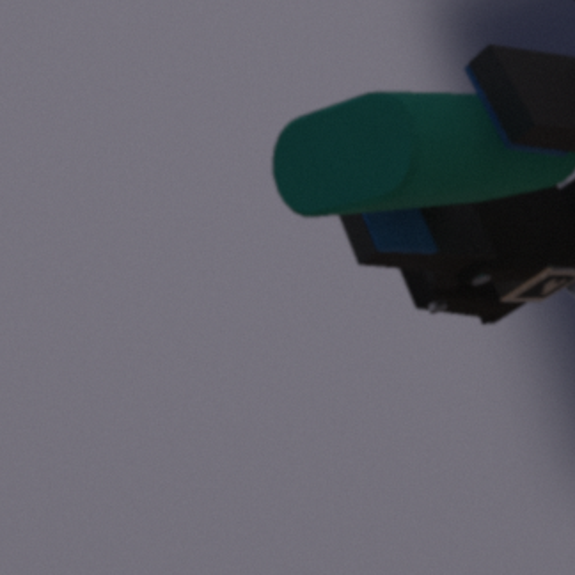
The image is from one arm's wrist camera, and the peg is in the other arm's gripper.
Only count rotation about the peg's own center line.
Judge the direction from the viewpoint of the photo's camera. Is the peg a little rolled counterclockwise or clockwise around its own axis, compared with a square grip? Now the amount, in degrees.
clockwise, 22°
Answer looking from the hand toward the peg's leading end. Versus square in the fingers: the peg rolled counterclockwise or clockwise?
counterclockwise
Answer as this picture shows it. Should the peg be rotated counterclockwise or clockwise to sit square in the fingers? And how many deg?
counterclockwise, 22°
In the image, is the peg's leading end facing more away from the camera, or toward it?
toward
